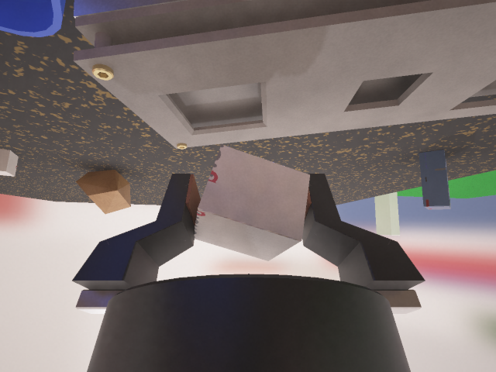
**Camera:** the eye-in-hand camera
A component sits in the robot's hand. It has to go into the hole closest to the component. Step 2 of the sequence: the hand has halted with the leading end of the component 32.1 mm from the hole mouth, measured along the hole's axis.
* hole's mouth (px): (221, 113)
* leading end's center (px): (254, 181)
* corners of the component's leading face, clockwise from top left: (221, 143), (310, 174), (278, 208), (211, 186)
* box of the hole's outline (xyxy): [165, 85, 263, 133]
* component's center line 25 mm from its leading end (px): (241, 232)
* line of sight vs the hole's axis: 63°
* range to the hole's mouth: 12.0 cm
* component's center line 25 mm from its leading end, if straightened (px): (259, 237)
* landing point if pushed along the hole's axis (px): (248, 115)
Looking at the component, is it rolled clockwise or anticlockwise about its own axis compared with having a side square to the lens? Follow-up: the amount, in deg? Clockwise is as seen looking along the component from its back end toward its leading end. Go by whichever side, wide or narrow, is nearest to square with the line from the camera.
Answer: clockwise, 8°
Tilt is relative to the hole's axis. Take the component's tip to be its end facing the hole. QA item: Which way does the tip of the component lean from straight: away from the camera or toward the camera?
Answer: The tip leans 21° away from the camera.
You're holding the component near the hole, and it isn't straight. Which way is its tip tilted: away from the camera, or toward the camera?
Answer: away
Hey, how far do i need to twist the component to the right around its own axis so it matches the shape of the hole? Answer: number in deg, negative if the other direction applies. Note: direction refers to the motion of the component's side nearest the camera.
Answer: -17
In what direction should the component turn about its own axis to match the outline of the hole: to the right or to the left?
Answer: left
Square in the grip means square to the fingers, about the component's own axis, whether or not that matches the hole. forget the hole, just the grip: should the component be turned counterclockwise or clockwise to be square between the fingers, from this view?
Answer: counterclockwise
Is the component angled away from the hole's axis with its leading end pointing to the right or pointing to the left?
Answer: right
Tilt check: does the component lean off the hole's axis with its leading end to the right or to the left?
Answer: right
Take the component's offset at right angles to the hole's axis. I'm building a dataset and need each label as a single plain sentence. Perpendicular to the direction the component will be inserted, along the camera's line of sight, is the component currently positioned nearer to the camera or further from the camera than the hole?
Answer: It is positioned further from the camera.
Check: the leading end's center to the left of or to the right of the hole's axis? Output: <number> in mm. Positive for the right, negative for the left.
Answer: 13
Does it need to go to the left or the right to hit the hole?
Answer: left
